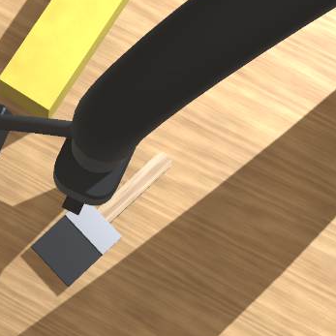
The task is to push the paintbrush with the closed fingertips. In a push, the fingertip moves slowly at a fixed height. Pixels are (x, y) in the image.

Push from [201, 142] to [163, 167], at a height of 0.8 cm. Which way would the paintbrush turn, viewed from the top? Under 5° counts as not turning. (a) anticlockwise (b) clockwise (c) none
c
